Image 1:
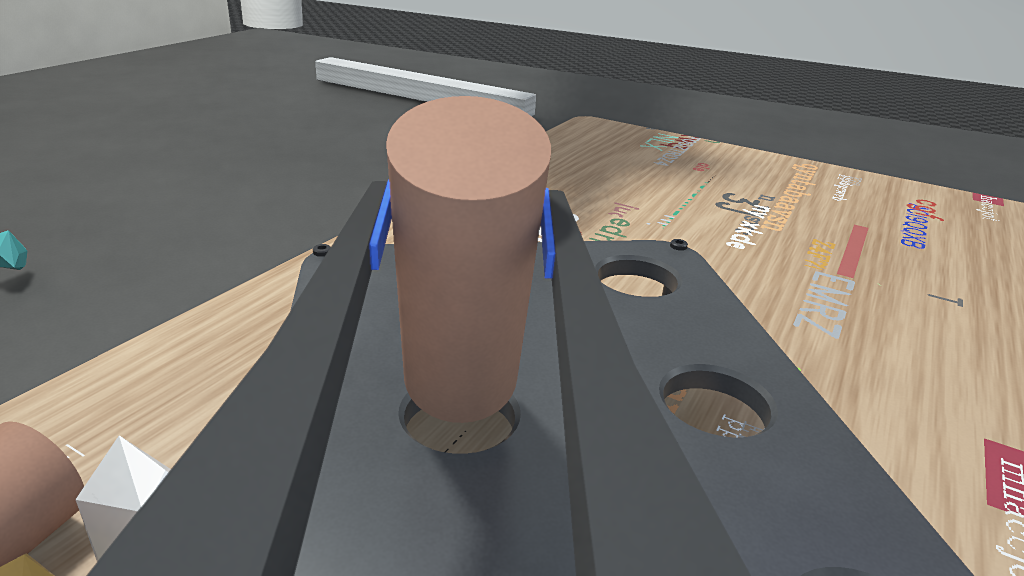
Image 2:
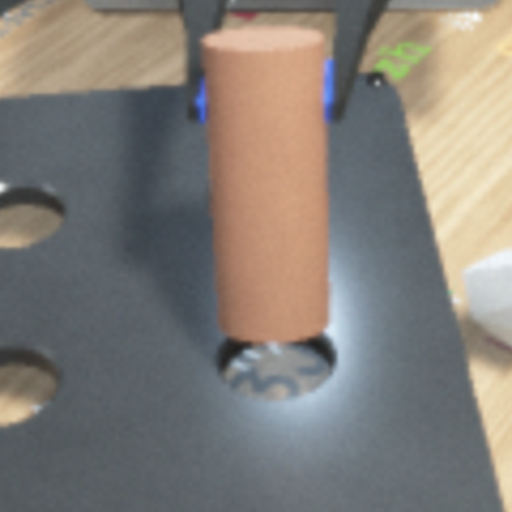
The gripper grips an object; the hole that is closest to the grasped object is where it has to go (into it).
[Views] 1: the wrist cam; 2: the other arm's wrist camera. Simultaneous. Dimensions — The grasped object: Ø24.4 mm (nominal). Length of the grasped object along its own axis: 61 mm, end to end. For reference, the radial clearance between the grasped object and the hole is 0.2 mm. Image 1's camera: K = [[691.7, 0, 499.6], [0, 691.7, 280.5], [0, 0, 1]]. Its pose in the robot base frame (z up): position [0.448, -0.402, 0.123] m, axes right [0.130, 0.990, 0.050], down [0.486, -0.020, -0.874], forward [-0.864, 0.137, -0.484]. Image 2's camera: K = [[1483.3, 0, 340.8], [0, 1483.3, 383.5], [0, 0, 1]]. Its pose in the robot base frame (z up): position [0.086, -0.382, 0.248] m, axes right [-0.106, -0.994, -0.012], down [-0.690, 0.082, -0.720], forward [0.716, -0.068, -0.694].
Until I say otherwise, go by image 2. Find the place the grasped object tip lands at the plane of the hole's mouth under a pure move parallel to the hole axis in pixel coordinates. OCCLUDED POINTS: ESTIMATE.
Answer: (276, 357)

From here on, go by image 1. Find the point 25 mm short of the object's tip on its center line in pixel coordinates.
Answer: (463, 298)

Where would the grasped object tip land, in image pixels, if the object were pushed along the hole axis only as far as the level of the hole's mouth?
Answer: (459, 410)

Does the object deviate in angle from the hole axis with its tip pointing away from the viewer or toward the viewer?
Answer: Away

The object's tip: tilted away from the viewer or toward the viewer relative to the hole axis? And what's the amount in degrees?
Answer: 20 degrees away

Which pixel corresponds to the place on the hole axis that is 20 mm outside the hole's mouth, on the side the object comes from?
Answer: (462, 335)

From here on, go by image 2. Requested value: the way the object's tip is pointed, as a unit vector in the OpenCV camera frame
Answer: [0.02, 0.91, 0.40]

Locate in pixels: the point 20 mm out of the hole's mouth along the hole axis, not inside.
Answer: (272, 289)

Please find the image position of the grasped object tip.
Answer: (274, 322)

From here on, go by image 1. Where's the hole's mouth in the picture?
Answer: (459, 410)

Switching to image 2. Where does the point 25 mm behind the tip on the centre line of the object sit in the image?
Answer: (270, 211)

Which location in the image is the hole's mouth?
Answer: (276, 357)

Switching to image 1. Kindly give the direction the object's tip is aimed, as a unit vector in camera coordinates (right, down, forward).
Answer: [-0.06, 0.65, 0.75]

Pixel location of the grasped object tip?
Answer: (460, 372)

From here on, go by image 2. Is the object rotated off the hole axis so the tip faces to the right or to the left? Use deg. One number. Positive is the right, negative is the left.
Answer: -1
